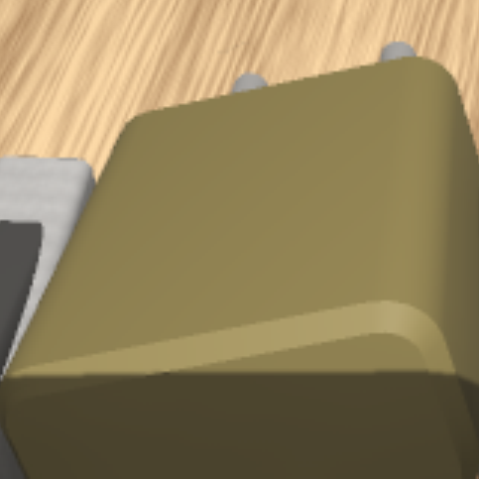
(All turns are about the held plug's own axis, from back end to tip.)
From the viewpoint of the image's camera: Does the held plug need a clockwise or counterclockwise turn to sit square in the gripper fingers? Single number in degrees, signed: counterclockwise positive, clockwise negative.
-17
